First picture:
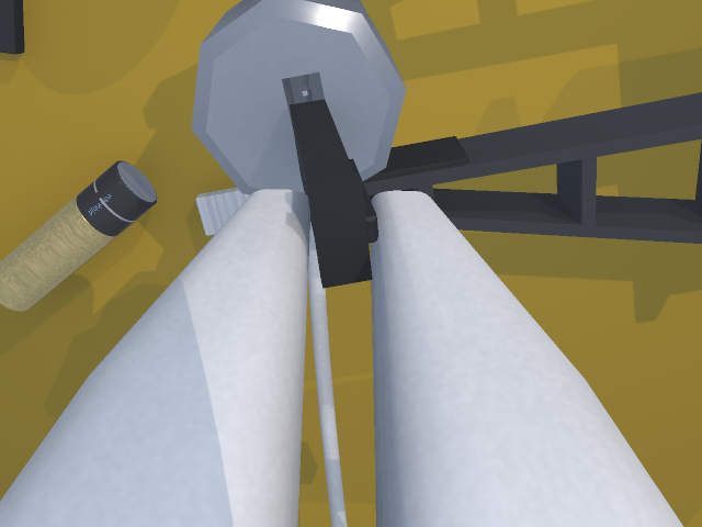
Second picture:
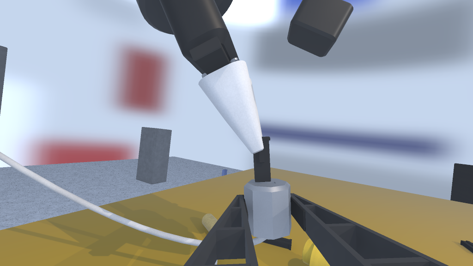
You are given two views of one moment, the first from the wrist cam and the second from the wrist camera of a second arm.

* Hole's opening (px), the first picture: [308, 113]
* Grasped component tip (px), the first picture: [312, 137]
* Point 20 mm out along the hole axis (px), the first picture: [305, 164]
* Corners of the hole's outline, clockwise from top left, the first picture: [281, 79], [319, 71], [333, 145], [298, 152]
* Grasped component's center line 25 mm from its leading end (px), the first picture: [335, 216]
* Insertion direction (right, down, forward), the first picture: [-0.04, -0.50, 0.87]
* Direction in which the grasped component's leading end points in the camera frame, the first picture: [-0.15, -0.51, 0.84]
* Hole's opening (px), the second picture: [267, 182]
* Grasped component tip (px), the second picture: [262, 180]
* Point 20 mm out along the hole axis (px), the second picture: [266, 153]
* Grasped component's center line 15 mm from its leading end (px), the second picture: [261, 159]
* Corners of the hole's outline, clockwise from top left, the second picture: [258, 181], [274, 181], [276, 183], [259, 183]
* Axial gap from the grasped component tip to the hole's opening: 1.3 mm
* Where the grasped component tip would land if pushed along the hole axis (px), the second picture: [262, 182]
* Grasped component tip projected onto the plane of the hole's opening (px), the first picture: [312, 134]

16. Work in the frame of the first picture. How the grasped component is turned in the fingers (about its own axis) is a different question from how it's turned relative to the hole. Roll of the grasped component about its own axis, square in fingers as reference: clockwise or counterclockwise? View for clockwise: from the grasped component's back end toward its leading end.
Counterclockwise

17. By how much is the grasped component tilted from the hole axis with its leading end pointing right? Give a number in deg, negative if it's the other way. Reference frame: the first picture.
-6

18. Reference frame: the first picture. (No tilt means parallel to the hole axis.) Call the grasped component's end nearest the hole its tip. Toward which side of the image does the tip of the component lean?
Left

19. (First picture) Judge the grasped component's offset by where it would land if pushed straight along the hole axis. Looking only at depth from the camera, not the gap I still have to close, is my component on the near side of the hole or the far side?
It's on the far side.

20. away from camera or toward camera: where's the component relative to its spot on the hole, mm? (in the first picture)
away from camera, 3.0 mm

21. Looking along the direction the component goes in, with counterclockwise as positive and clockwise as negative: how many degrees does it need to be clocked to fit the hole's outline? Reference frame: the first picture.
4°

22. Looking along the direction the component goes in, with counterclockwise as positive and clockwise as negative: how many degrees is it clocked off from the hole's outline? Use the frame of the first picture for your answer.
-4°

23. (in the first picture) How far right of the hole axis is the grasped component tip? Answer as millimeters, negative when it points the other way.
0.6

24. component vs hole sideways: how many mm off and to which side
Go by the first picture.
0.6 mm, right

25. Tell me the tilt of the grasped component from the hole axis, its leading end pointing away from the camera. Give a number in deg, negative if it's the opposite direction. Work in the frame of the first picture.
-1
